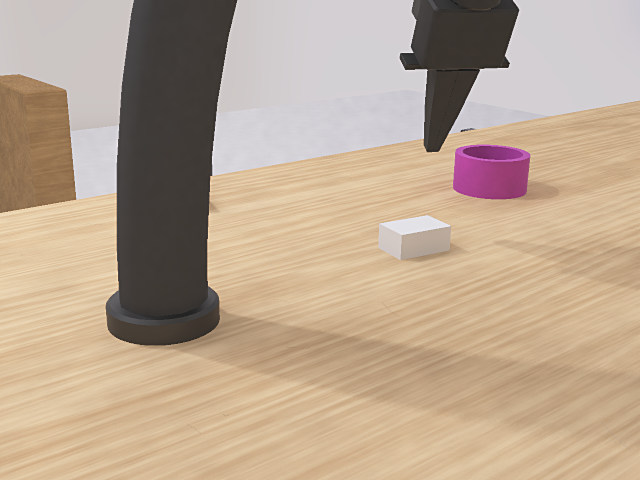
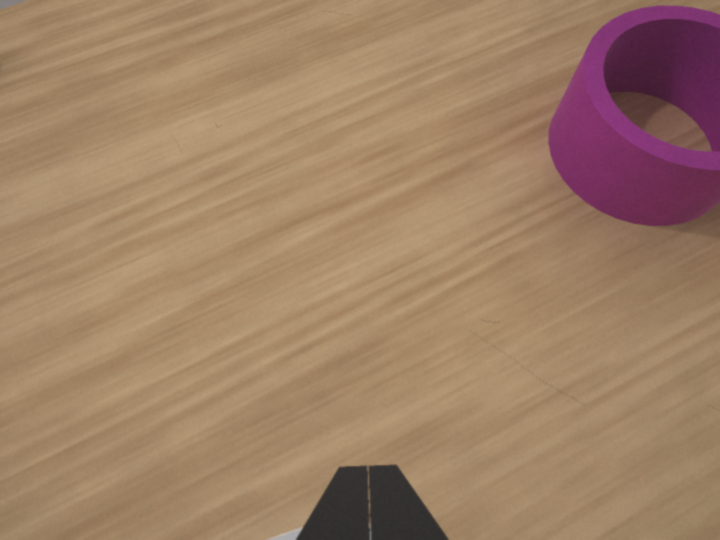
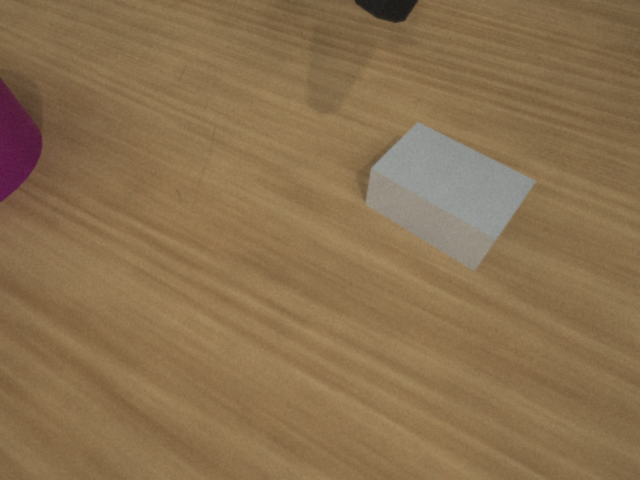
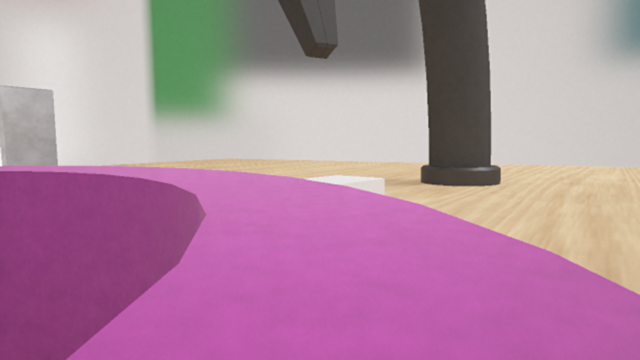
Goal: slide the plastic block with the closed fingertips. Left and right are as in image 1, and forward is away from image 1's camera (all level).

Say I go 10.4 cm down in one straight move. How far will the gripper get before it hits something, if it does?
About 7.0 cm
